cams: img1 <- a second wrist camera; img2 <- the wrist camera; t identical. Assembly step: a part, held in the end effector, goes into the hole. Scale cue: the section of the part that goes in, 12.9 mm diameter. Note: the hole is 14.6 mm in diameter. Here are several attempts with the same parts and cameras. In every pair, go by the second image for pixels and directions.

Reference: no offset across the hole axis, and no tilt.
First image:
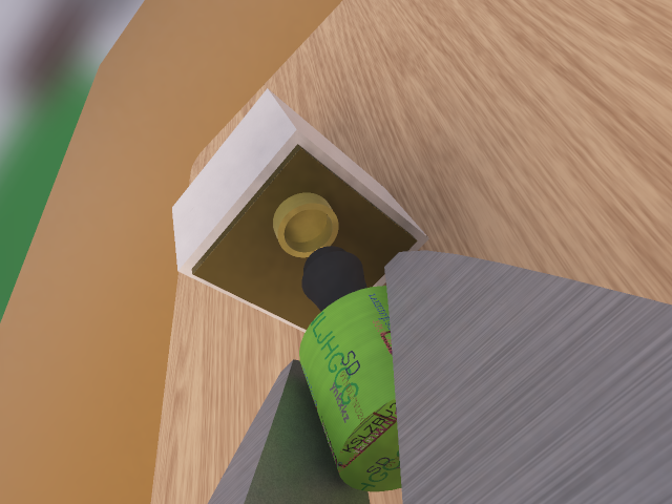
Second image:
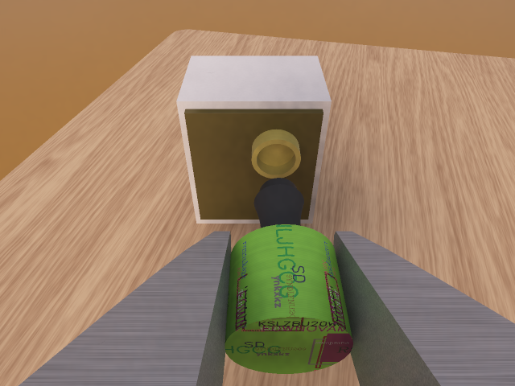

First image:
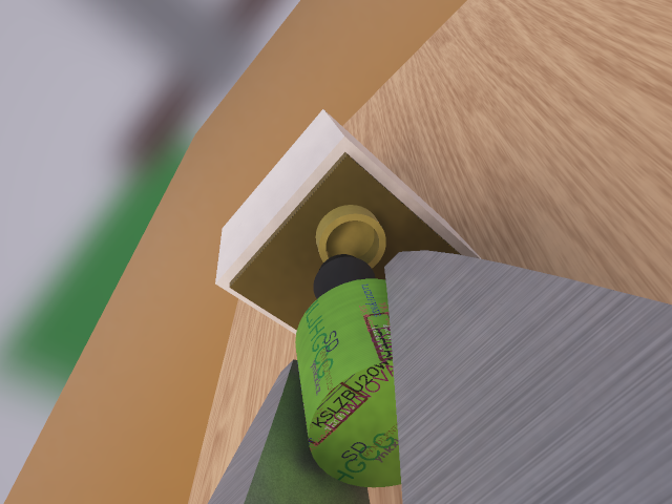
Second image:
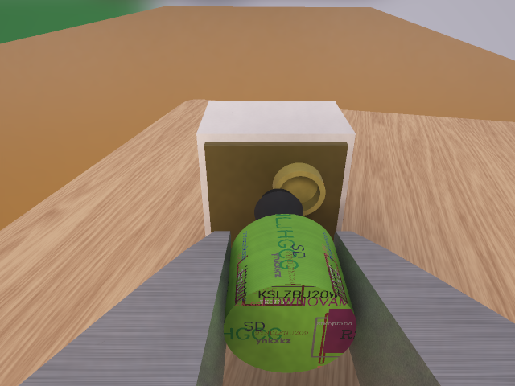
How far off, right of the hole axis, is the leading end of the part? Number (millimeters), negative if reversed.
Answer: -7.8

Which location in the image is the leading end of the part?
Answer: (277, 203)

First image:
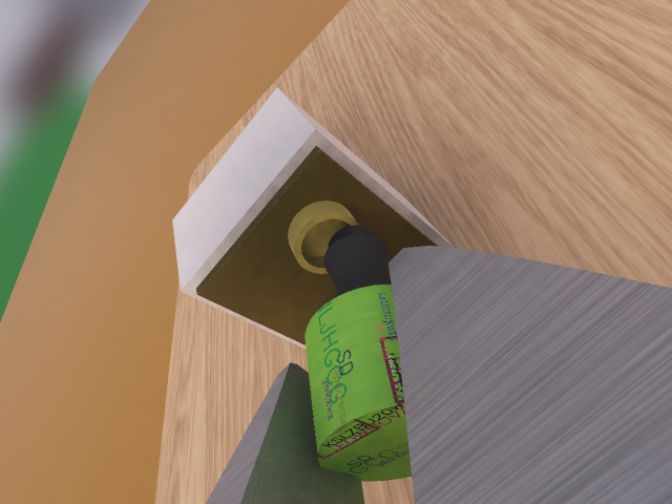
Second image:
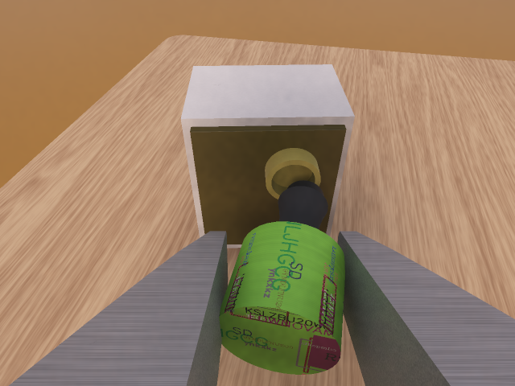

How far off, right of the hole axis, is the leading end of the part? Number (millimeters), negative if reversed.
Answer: +3.1

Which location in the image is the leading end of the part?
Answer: (304, 194)
